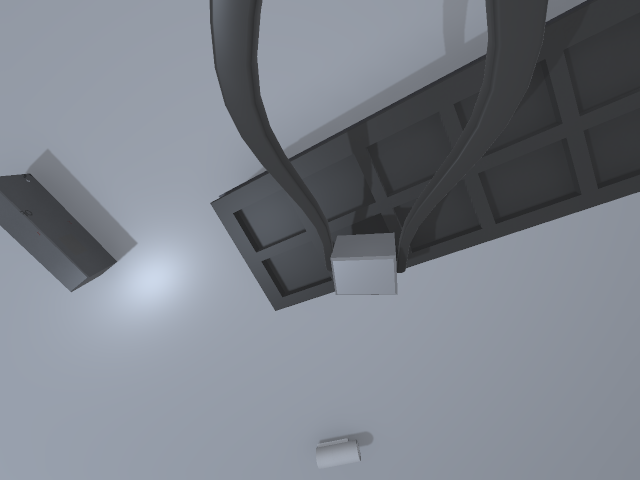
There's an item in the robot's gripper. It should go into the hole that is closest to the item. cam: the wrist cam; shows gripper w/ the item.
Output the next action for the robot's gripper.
Swing the item's rear end 3 degrees to the left and 3 degrees nearer to the camera, pivoting on its leading end. Twist it 20 degrees anticlockwise, as seen from its rear end. Move the item 3.5 mm to the left. Then push it straight in.
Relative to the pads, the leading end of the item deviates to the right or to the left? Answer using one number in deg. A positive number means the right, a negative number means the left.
+3
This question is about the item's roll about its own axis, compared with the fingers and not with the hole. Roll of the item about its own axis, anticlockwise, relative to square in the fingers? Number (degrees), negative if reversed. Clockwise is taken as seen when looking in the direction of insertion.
+5
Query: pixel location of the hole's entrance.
(360, 246)
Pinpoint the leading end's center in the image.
(366, 250)
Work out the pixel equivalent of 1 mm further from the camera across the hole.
1.9
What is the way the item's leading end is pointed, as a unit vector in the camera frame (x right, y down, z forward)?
[0.18, -0.43, 0.89]
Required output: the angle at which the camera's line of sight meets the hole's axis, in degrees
24
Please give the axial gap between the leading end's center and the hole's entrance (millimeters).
3.3
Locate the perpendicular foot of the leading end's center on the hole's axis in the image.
(359, 249)
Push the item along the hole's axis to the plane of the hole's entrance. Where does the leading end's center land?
(367, 248)
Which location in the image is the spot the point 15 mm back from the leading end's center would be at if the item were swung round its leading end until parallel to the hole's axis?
(363, 265)
